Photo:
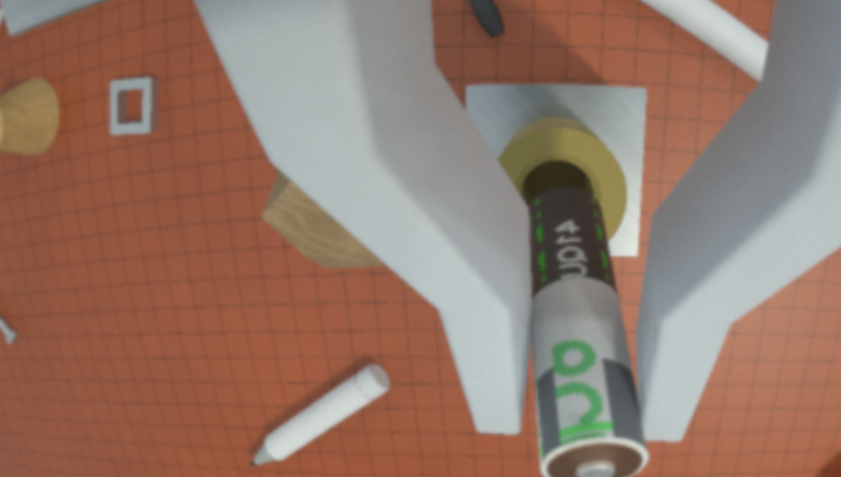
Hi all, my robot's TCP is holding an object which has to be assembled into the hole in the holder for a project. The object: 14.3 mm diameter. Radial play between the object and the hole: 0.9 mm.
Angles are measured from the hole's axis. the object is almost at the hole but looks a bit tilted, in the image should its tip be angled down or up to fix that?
its tip should be angled down.
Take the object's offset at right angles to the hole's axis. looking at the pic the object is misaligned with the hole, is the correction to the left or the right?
to the left
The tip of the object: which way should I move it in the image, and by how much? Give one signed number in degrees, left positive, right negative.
-3°
